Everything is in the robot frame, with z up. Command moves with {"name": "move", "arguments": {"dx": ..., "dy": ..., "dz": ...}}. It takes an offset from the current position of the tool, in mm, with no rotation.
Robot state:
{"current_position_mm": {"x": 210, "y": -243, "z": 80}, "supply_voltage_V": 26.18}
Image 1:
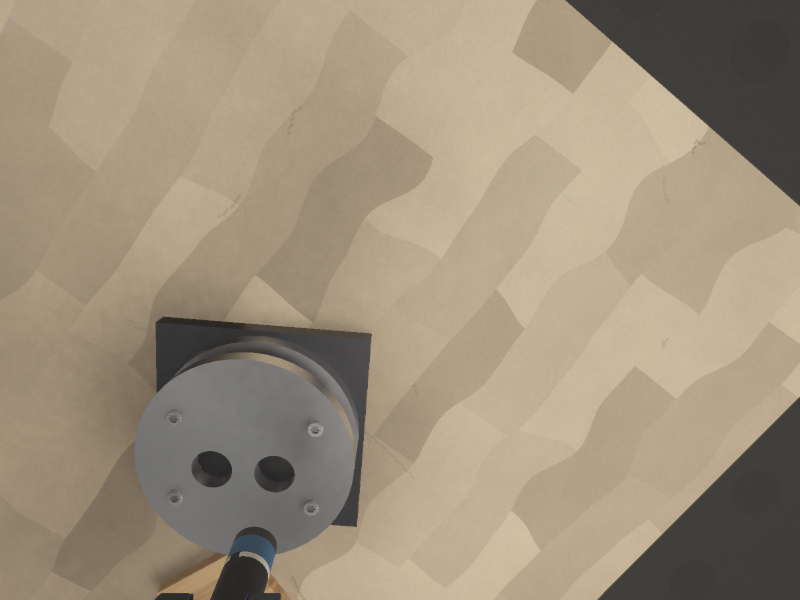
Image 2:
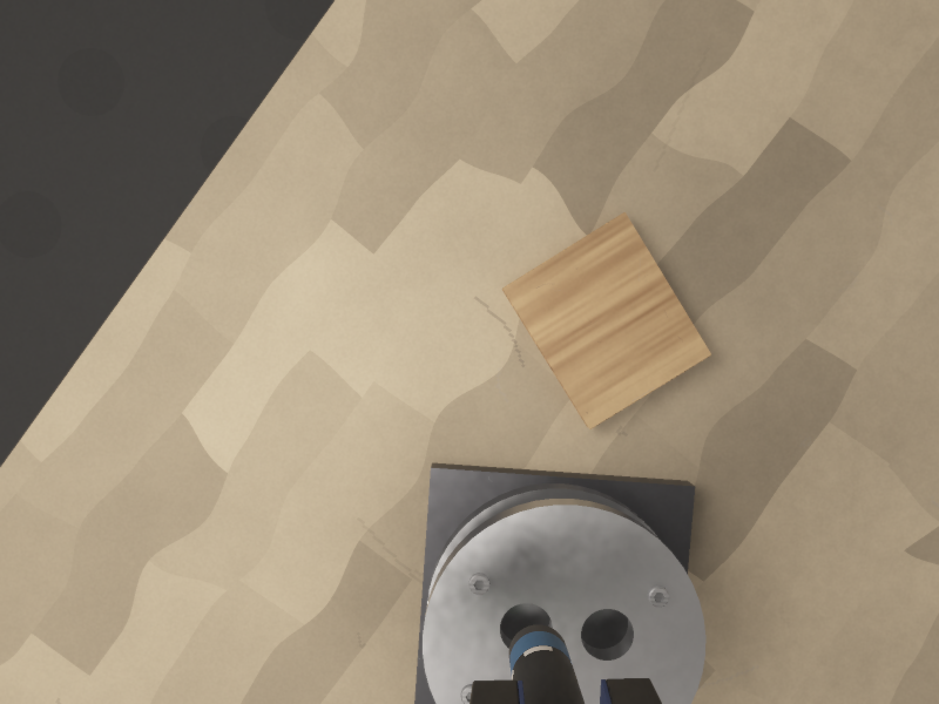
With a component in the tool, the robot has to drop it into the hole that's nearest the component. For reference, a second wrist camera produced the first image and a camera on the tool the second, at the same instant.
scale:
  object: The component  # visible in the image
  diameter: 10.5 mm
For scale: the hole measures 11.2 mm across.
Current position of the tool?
{"x": 210, "y": -243, "z": 80}

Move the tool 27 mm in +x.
{"name": "move", "arguments": {"dx": 27, "dy": 0, "dz": 0}}
